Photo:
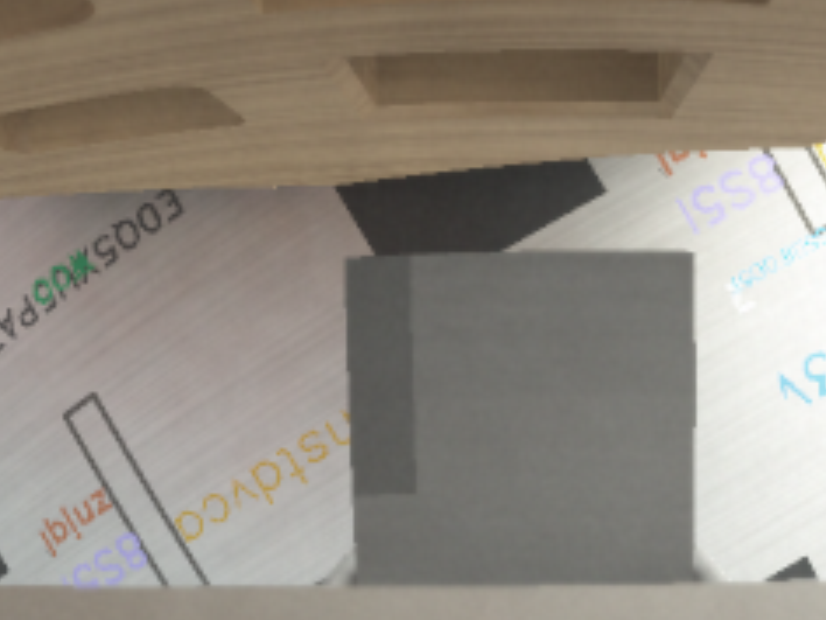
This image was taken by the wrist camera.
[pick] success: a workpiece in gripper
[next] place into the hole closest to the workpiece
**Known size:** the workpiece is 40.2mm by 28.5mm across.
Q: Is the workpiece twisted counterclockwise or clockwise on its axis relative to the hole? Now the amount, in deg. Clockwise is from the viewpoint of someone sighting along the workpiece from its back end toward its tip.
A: 0 deg
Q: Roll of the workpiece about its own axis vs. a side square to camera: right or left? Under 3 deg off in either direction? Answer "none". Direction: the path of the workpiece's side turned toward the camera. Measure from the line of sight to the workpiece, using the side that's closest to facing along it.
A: none
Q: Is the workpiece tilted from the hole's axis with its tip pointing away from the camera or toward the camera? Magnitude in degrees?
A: 0 deg
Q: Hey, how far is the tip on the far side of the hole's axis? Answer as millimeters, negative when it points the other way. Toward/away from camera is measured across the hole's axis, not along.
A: 0
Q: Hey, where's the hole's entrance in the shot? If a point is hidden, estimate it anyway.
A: x=516, y=87
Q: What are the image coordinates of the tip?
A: x=519, y=262
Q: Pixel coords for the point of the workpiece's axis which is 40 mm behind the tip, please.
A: x=524, y=566
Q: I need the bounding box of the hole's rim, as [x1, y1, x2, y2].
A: [337, 57, 694, 119]
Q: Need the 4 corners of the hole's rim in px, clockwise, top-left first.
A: x=337, y=62, x=694, y=57, x=659, y=115, x=376, y=119
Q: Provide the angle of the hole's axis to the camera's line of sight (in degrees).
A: 75 deg
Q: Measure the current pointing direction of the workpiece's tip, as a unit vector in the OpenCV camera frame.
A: [-0.02, -0.98, -0.19]
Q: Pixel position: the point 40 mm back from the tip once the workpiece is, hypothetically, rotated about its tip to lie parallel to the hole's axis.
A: x=524, y=566
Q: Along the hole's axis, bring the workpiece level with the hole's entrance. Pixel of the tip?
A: x=517, y=87
